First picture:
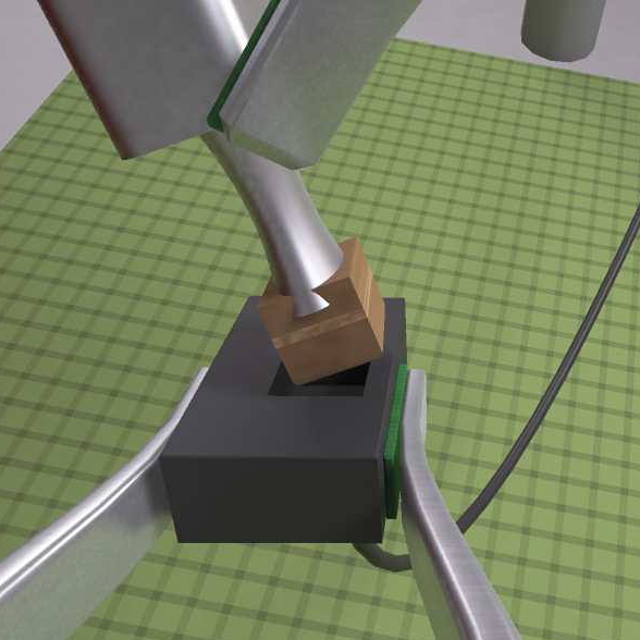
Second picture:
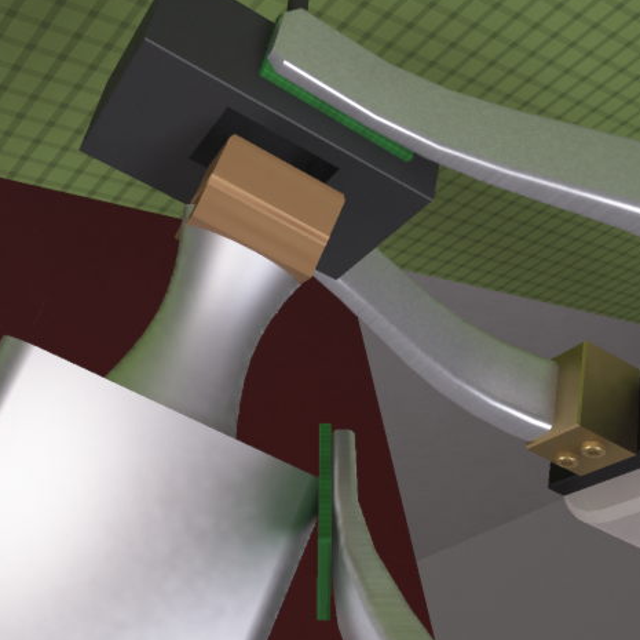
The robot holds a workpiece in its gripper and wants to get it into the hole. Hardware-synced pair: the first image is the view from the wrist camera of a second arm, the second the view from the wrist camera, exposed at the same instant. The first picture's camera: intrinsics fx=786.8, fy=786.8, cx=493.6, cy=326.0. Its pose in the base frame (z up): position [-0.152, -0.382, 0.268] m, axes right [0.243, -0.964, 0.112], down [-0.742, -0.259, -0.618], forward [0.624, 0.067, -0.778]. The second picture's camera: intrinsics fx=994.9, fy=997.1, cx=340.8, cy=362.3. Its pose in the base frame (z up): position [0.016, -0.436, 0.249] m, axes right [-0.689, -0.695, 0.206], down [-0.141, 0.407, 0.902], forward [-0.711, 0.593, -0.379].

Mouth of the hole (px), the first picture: (325, 363)
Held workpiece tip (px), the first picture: (344, 346)
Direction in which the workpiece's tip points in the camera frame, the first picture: [0.31, 0.86, 0.42]
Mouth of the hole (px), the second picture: (263, 163)
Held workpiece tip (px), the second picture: (277, 177)
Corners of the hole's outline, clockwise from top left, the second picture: (227, 106), (339, 168), (294, 213), (188, 158)
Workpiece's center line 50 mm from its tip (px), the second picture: (136, 482)
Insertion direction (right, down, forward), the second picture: [0.18, -0.85, 0.50]
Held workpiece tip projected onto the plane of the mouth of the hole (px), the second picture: (283, 156)
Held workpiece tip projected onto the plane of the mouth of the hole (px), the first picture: (346, 368)

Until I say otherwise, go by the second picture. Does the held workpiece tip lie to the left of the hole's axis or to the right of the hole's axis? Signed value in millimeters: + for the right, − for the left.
2.7

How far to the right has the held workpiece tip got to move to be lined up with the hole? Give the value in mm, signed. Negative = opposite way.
-2.7

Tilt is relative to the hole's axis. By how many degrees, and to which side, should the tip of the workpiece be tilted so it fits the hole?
9° to the left

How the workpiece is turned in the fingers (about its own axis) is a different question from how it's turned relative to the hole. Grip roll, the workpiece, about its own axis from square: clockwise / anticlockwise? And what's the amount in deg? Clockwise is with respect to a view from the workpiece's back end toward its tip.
Clockwise, 20 deg

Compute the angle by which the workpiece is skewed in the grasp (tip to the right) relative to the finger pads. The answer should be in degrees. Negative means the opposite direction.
22

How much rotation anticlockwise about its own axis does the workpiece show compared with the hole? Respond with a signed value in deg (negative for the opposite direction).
6

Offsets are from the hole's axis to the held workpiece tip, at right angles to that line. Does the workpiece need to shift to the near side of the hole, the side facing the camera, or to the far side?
far

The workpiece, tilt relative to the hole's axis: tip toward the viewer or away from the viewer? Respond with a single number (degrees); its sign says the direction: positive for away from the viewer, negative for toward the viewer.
-17
